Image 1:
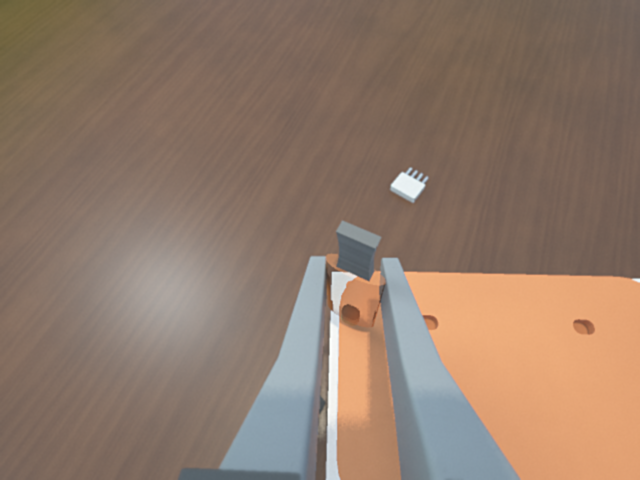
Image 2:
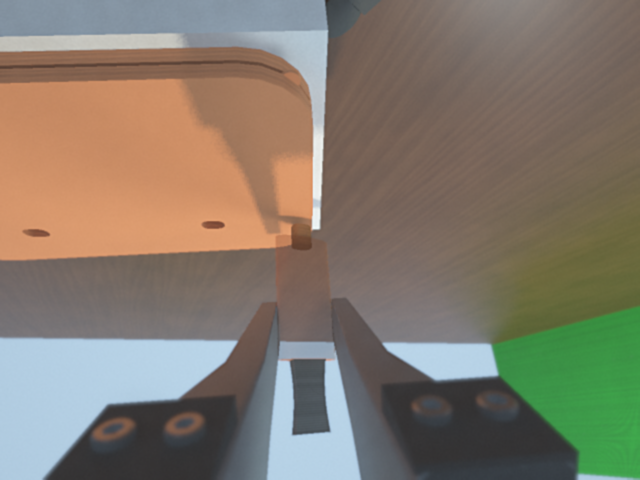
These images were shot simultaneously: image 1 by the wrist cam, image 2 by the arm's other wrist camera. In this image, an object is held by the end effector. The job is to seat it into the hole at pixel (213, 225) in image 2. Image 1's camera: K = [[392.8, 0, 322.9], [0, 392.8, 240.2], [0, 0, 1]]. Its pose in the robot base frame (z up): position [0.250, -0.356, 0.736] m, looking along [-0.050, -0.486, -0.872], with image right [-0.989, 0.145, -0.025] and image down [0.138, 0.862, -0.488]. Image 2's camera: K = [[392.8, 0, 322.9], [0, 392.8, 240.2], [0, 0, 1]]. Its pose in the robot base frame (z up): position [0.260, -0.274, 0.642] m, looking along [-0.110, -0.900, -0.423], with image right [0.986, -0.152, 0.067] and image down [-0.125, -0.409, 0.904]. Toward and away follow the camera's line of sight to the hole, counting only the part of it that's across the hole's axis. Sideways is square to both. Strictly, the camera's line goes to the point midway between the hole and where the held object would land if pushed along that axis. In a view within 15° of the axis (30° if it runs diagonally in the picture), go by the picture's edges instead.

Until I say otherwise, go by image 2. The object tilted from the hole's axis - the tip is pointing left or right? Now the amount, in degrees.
0°

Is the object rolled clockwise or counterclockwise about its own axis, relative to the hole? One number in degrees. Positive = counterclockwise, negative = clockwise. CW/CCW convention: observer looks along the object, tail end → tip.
-25

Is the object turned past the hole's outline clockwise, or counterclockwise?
clockwise

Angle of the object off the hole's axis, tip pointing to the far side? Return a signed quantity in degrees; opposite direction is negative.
0

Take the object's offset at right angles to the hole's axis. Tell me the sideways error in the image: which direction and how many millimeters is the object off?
Right, 33 mm

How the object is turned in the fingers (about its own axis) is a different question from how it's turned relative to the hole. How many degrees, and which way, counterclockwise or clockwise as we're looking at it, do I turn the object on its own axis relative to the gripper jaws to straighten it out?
25 degrees counterclockwise

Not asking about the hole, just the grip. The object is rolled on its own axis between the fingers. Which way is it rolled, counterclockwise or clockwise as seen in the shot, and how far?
Clockwise, 25°

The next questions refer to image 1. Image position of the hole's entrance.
(427,322)

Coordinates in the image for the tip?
(350,318)

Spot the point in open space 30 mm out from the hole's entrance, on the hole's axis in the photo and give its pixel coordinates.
(445,297)

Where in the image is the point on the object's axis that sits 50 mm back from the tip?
(355,269)

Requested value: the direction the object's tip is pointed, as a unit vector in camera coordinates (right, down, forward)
[0.03, 0.49, 0.87]

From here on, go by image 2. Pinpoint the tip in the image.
(300,226)

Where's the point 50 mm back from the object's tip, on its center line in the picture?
(307,360)

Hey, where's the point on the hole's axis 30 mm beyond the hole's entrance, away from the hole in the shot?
(208,300)

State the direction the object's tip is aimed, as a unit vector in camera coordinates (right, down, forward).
[-0.07, -0.90, 0.42]

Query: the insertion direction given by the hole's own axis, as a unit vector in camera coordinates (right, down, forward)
[-0.07, -0.90, 0.42]

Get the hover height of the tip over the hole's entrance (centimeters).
0.3 cm

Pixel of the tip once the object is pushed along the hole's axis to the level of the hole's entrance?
(300,220)

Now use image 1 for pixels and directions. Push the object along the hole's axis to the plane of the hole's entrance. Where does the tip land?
(349,320)

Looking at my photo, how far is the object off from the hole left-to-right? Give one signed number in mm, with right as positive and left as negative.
-31 mm
